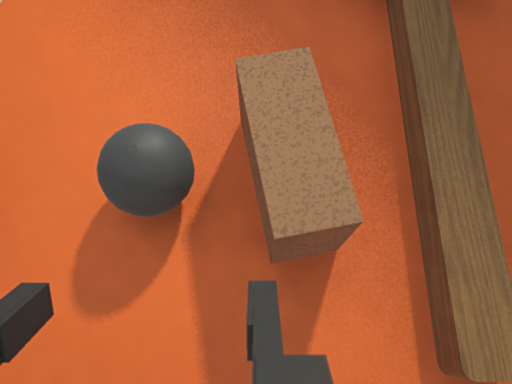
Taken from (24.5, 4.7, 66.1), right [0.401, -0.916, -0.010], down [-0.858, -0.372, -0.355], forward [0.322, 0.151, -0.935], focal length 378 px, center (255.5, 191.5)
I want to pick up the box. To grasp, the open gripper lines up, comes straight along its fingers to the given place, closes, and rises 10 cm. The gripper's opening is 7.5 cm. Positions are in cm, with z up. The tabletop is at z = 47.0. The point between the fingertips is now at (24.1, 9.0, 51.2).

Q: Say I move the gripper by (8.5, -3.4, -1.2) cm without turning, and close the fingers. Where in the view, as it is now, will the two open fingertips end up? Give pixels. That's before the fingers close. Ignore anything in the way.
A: (230, 158) and (389, 157)

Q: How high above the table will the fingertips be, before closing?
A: 3.0 cm

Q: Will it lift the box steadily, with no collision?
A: Yes.

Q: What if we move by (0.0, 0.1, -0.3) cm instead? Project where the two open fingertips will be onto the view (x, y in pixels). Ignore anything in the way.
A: (54, 297) and (246, 296)
